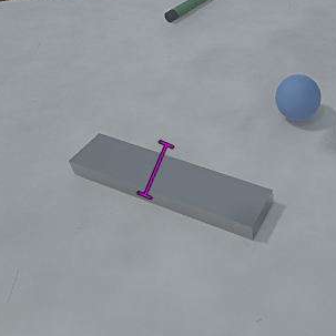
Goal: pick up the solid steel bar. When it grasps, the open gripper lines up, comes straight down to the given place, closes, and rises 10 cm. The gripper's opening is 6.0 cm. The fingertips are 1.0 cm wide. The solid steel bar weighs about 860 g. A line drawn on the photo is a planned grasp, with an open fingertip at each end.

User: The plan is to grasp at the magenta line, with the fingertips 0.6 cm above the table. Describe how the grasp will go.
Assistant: A finger hits the solid steel bar on the way in.
